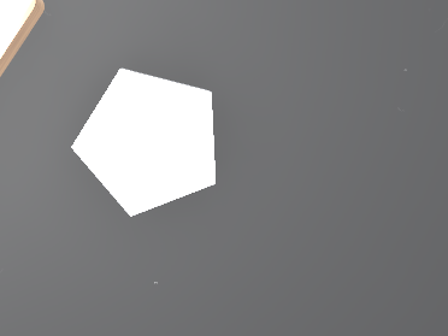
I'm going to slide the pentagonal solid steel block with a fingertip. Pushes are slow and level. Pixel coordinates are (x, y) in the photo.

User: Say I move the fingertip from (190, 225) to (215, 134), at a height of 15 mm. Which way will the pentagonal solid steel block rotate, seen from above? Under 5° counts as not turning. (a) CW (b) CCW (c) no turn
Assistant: b
